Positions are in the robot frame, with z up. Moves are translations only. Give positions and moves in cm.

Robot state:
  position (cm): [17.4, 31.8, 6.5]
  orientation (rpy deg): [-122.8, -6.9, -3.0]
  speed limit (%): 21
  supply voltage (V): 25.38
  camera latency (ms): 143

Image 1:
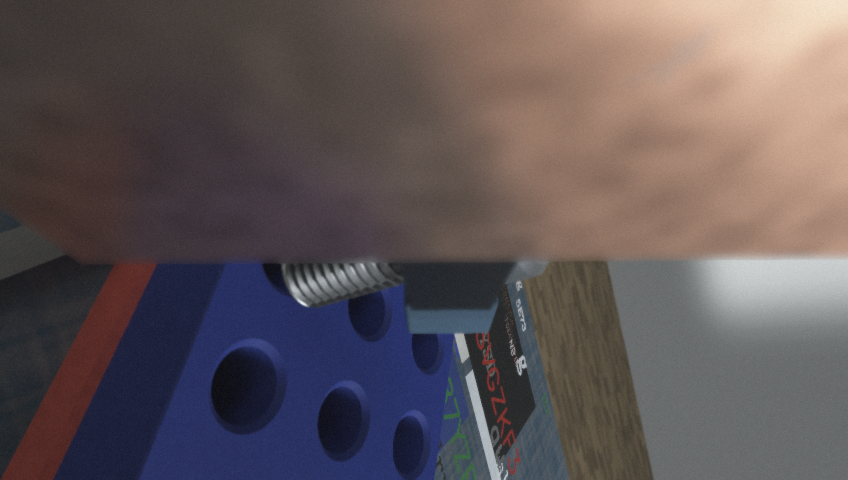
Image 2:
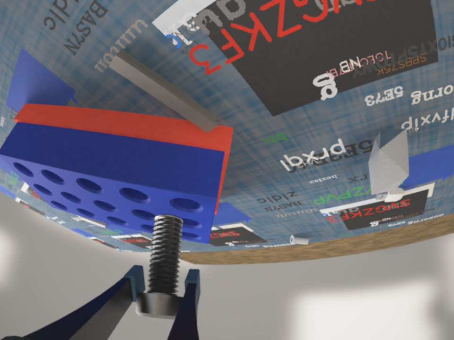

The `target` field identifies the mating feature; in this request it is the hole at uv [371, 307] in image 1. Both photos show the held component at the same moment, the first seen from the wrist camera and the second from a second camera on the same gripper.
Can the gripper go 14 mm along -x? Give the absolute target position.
[16.0, 31.8, 6.5]
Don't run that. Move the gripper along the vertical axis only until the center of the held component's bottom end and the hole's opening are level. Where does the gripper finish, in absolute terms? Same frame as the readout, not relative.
[17.4, 31.8, 5.2]
